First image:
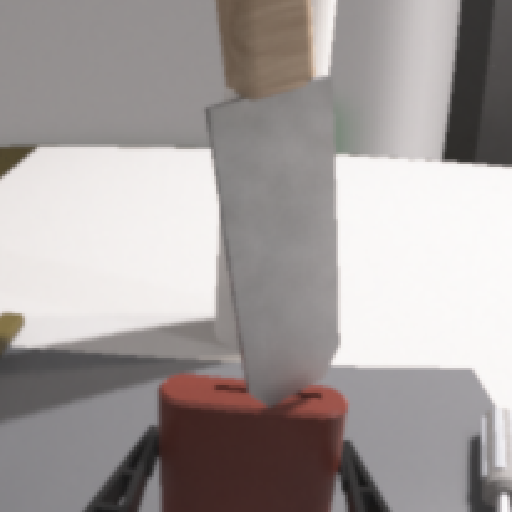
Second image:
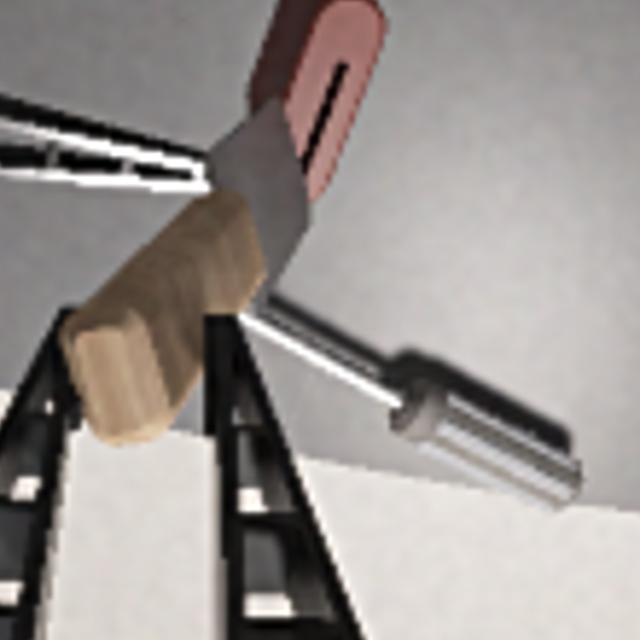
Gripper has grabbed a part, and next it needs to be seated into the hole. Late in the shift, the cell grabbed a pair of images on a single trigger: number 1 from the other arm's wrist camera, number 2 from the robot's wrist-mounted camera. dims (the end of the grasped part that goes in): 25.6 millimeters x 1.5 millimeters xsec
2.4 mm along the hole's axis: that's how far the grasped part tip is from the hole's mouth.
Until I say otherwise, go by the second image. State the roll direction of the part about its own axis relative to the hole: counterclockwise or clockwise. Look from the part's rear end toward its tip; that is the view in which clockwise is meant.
Counterclockwise

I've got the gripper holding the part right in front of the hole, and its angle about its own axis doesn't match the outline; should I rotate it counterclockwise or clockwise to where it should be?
Rotate it 35° clockwise.

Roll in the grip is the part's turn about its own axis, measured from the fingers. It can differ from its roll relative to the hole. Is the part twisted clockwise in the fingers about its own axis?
No

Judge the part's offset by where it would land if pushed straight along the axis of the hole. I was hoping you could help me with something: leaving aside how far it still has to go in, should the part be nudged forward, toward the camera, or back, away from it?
forward

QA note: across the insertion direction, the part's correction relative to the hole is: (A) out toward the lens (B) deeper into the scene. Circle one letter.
A
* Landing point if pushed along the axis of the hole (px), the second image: (295, 148)
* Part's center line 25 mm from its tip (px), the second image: (277, 177)
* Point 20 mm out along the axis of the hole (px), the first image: (274, 318)
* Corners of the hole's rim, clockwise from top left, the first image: (214, 384), (321, 393), (321, 398), (213, 389)

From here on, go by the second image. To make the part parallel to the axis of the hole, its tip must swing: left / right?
Left
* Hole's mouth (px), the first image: (267, 391)
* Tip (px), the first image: (296, 391)
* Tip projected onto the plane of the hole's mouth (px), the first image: (295, 400)
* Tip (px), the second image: (296, 153)
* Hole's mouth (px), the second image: (320, 122)
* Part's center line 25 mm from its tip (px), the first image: (290, 311)
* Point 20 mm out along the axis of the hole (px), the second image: (331, 162)
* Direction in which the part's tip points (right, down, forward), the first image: [0.09, 0.83, 0.54]

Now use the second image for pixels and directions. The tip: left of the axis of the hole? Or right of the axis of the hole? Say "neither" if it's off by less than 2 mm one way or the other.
Left

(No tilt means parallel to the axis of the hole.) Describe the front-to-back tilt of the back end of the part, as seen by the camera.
Leaning toward the camera

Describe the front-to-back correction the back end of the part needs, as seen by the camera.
Leaning away from the camera

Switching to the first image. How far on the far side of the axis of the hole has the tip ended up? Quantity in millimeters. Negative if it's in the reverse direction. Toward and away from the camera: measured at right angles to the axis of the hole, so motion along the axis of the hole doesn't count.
-2.7

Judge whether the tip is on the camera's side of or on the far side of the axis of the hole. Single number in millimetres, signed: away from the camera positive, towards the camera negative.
-2.7
